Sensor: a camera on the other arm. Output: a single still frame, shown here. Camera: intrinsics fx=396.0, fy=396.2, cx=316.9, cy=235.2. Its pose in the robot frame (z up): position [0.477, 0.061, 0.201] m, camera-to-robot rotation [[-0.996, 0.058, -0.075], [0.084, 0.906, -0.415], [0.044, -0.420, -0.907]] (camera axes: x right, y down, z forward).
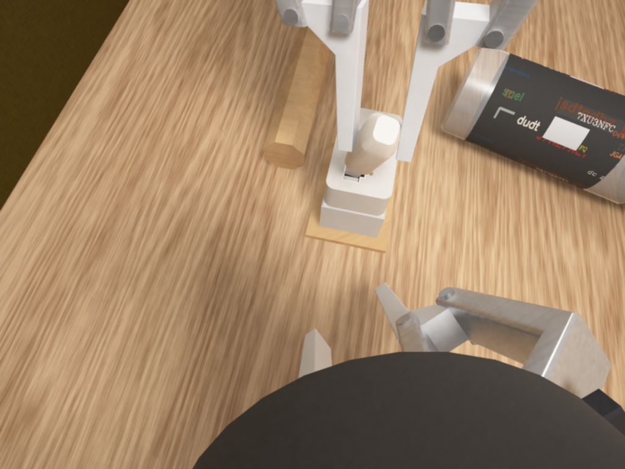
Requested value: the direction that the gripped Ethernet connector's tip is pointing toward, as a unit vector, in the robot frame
[0.04, -0.39, -0.92]
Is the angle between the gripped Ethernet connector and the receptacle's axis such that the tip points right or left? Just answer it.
left
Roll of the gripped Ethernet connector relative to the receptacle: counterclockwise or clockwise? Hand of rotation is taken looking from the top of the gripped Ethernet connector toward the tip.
clockwise
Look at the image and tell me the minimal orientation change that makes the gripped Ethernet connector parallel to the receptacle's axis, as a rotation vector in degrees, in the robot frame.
[23, 2, 0]
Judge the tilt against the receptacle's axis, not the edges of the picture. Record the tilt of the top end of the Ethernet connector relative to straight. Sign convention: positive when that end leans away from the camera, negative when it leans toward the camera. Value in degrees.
-21°
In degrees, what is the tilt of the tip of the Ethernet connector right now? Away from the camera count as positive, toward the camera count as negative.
+21°
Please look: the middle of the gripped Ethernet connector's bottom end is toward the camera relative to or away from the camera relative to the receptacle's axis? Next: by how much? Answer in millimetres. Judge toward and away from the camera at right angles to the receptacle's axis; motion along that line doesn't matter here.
away, 0.8 mm
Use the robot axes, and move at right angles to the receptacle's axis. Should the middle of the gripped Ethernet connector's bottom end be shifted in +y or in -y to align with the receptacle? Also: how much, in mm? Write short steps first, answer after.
Move right ≈ 0.0 mm, along [-0.95, 0.30, 0.00]
Move away from the camera ≈ -0.8 mm, along [-0.30, -0.95, 0.00]
y: 0.0 × 0.3 + -0.8 × -0.95 = 0.8 mm
Final answer: +y, 0.8 mm
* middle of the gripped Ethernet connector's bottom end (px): (354, 164)
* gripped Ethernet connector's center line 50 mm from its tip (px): (384, 132)
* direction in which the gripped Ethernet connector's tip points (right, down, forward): [-0.11, 0.04, 0.99]
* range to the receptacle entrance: 19.2 cm
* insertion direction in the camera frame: [-0.04, 0.42, 0.91]
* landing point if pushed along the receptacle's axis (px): (353, 168)
